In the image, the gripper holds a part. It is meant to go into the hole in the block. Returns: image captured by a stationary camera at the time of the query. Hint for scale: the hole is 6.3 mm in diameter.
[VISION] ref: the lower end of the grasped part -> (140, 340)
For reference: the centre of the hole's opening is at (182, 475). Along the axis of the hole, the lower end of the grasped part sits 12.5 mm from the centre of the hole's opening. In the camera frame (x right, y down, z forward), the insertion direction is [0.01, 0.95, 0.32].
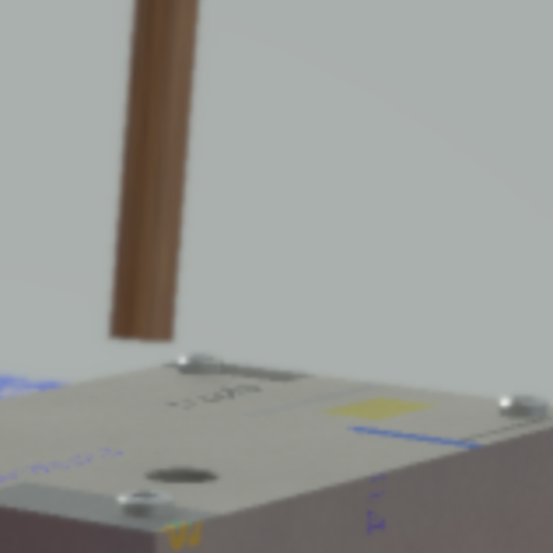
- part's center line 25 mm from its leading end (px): (164, 34)
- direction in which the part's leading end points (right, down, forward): [-0.07, 0.99, 0.13]
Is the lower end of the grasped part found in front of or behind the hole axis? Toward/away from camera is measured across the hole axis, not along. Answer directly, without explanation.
in front
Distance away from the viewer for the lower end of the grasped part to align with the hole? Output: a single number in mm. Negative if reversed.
+5.8
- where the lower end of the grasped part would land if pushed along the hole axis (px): (139, 488)
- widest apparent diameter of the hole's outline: 73 px
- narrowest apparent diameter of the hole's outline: 14 px
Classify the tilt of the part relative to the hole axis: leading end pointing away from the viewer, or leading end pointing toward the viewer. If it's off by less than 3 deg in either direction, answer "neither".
toward
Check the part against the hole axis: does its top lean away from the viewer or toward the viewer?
away
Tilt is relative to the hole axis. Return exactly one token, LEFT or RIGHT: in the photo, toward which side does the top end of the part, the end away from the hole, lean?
RIGHT
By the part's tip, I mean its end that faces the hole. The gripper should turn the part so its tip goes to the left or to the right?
So the tip goes to the right.
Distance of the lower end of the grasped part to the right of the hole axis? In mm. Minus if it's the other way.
-3.7
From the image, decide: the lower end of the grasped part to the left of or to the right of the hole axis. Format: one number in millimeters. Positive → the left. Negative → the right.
+3.7
